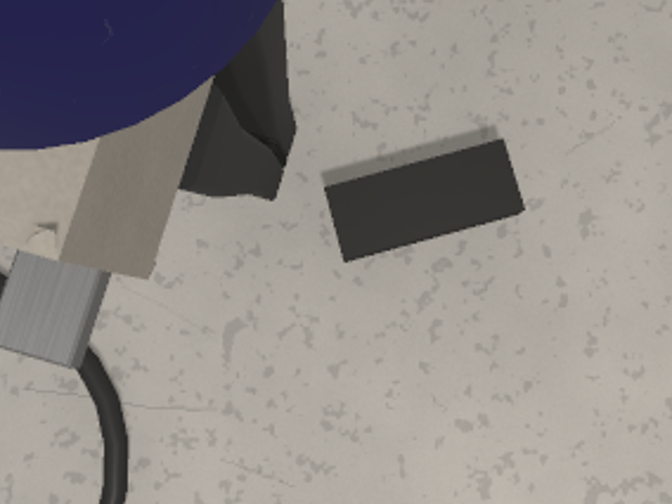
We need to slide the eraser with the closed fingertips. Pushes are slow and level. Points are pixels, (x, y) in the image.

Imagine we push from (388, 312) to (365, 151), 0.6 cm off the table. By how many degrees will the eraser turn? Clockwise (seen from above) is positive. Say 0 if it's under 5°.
65
